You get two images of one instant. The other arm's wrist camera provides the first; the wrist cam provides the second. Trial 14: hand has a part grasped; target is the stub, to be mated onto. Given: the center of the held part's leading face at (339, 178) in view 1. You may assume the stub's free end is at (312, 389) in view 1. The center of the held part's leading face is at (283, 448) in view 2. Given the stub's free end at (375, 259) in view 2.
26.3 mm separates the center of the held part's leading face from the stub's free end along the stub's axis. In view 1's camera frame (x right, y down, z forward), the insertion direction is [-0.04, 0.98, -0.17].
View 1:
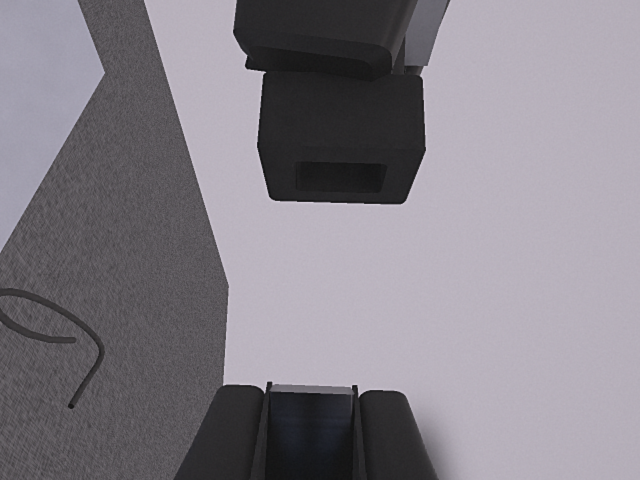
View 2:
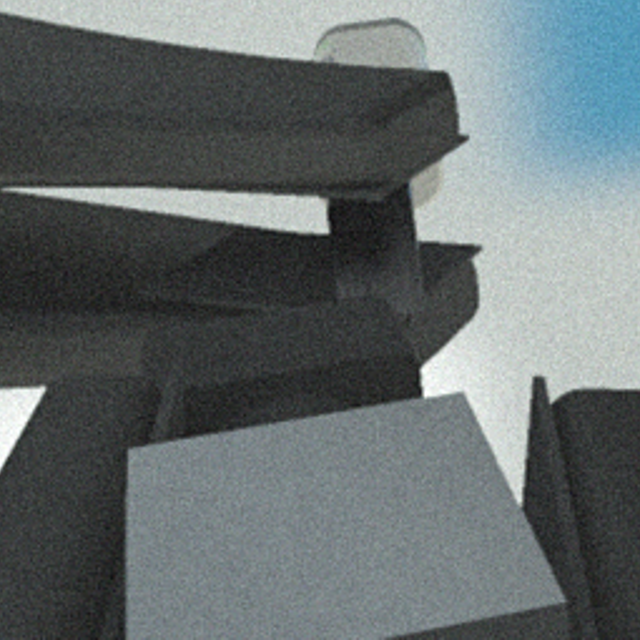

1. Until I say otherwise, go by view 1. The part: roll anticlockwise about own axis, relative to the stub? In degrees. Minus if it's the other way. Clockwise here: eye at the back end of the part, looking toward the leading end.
-1

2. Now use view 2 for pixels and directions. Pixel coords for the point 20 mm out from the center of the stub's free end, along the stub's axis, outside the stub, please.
(377, 361)

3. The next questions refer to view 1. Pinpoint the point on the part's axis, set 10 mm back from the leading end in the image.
(340, 109)

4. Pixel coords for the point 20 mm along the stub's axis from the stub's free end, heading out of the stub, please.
(318, 236)

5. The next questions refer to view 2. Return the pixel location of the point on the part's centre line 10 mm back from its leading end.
(300, 533)

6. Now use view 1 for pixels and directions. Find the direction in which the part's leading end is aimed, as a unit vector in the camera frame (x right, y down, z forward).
[-0.03, 0.94, -0.33]

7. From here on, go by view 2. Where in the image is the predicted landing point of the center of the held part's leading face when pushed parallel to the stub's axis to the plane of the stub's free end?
(304, 293)

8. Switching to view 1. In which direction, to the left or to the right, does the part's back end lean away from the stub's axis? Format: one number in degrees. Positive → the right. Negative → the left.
0

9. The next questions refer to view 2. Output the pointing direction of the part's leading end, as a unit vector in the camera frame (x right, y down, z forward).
[-0.15, -0.15, 0.98]

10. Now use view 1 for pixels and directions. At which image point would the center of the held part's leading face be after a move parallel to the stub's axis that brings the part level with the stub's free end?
(331, 396)

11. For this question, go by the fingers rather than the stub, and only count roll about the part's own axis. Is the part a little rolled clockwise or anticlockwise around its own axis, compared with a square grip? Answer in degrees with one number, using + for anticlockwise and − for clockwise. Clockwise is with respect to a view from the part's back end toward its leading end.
+8

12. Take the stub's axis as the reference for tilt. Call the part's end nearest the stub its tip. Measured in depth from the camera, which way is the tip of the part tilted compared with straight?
Toward the camera

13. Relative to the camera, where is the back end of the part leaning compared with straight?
Away from the camera

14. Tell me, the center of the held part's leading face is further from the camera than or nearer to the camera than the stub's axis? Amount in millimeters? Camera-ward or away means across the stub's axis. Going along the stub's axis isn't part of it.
6 mm nearer

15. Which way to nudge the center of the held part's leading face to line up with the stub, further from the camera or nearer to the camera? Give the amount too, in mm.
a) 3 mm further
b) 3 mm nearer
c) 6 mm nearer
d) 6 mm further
d

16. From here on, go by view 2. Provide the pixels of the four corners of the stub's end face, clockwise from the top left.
(324, 205), (411, 195), (426, 312), (340, 322)

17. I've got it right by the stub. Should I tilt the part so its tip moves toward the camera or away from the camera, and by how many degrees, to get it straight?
Tip toward the camera, 2°

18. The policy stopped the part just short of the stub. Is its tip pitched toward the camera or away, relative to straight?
Its tip is pitched away from the camera.
